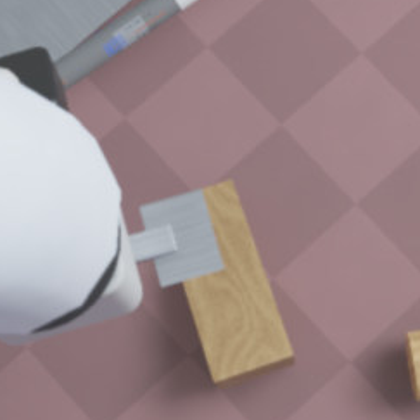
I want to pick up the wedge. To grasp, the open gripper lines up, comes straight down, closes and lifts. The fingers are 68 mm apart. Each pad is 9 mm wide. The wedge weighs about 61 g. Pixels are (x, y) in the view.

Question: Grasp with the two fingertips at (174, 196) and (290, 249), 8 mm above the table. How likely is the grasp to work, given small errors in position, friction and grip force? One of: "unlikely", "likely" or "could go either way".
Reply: unlikely
